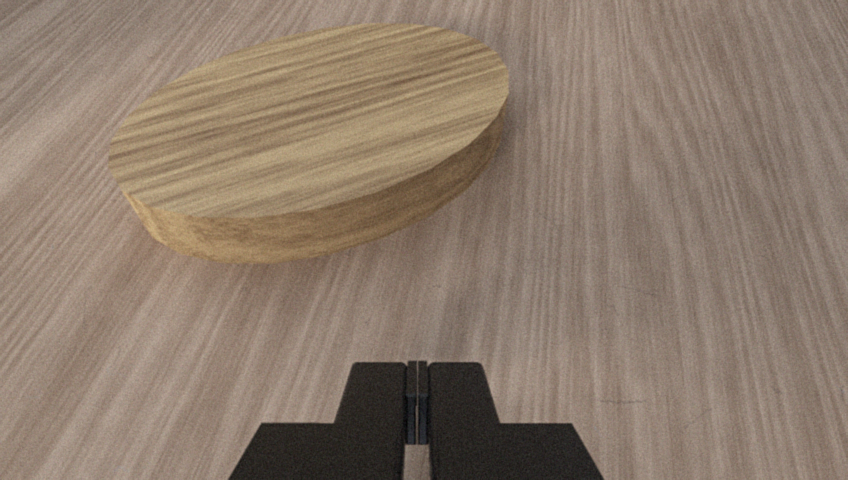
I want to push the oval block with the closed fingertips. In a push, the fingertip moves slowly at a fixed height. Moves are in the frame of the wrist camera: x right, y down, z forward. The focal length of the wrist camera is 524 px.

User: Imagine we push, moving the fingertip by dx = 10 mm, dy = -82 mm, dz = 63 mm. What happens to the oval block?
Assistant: It slides, and turns counterclockwise by about 30° (seen from above).

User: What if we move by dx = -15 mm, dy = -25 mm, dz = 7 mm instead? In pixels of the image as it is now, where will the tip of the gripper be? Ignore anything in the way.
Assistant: (357, 276)
